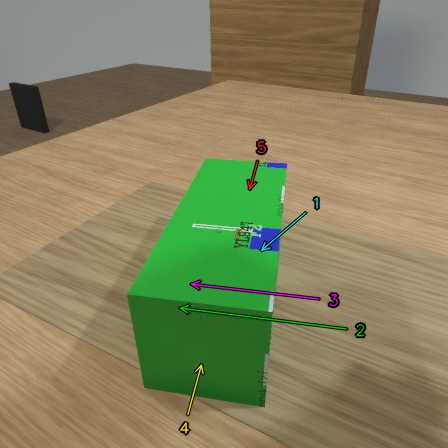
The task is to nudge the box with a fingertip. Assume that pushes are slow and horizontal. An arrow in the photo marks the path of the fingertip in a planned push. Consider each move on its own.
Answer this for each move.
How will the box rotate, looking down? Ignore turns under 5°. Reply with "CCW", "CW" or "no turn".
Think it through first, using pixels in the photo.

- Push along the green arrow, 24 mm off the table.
Center of mass: (228, 255)
Path: (346, 328) to (180, 308)
Looking along the push, its line passes 46 mm left of the center of mass.
Pushing on the left turns it clockwise.
Answer: CW

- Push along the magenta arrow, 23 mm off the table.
Center of mass: (228, 255)
Path: (319, 298) to (191, 284)
Looking along the push, its line passes 19 mm left of the center of mass.
Pushing on the left turns it clockwise.
Answer: CW
